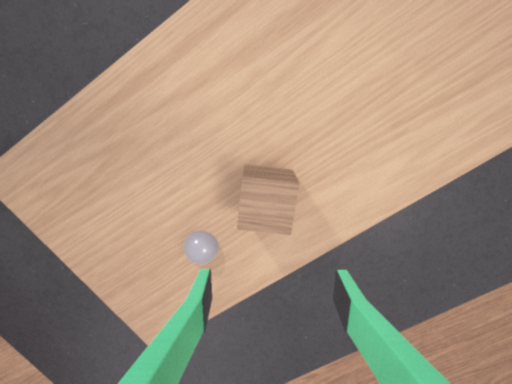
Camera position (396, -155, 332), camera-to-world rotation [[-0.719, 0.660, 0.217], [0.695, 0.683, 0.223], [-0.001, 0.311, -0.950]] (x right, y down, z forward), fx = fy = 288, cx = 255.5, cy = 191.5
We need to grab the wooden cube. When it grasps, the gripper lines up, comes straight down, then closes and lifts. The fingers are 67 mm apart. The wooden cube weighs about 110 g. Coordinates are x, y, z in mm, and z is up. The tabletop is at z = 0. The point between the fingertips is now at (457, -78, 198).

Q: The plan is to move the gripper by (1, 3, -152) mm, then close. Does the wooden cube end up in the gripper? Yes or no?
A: Yes
